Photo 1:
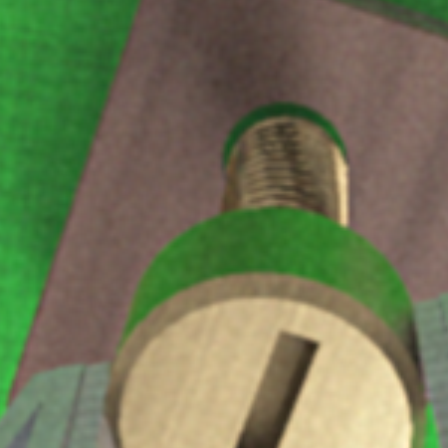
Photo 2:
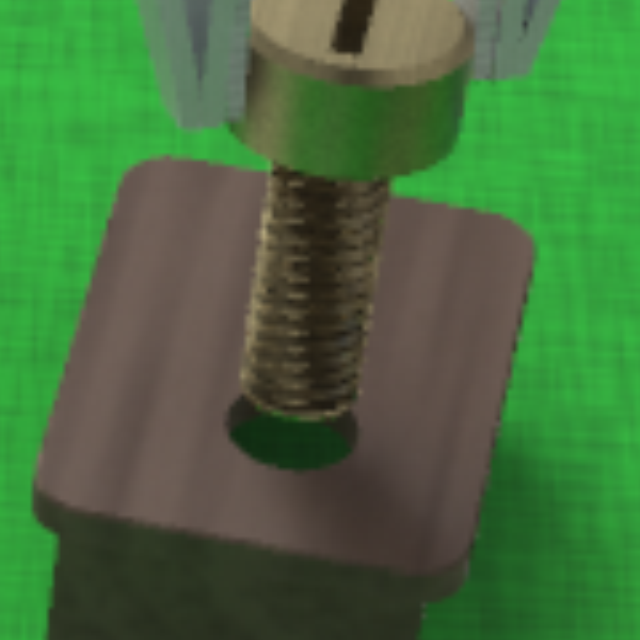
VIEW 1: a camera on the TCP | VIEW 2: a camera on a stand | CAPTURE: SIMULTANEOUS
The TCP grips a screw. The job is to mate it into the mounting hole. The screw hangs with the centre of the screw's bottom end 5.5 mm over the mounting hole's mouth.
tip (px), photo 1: (287, 168)
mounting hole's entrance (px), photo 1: (284, 162)
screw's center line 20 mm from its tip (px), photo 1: (278, 271)
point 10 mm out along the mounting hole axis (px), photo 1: (283, 196)
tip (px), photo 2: (297, 391)
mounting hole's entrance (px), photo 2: (292, 426)
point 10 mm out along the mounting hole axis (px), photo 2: (304, 347)
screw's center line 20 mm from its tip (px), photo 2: (325, 212)
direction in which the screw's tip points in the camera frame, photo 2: [-0.07, 0.74, 0.67]
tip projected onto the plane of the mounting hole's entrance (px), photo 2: (291, 435)
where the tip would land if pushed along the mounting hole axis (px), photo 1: (287, 151)
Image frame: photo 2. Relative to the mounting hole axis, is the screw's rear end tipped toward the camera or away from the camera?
away
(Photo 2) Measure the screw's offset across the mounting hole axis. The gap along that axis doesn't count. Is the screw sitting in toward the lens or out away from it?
in
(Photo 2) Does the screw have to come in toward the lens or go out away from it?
out
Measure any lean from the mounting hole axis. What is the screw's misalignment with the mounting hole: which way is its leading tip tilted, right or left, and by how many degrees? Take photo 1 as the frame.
Right, 2 degrees
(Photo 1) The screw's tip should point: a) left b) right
a
